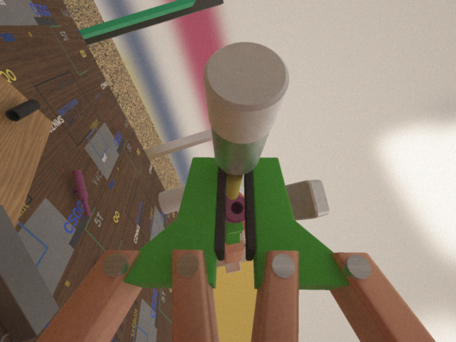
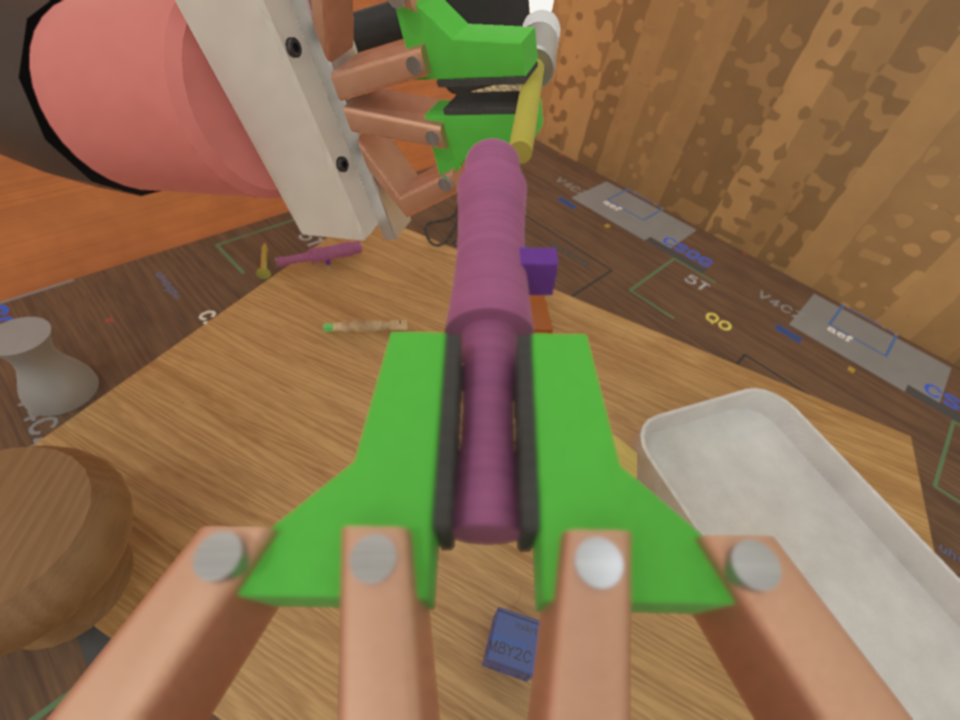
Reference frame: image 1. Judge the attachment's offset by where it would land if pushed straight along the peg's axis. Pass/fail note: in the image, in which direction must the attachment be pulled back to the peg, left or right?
Left
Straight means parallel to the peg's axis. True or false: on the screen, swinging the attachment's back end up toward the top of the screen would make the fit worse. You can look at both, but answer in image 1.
True
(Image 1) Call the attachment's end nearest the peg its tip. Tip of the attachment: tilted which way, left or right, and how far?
3° to the right
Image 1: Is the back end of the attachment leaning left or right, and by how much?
Left, 3°
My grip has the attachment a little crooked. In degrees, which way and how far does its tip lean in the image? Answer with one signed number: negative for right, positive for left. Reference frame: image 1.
-3°
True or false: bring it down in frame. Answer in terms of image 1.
False
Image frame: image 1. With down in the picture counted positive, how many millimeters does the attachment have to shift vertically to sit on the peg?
-4.9 mm
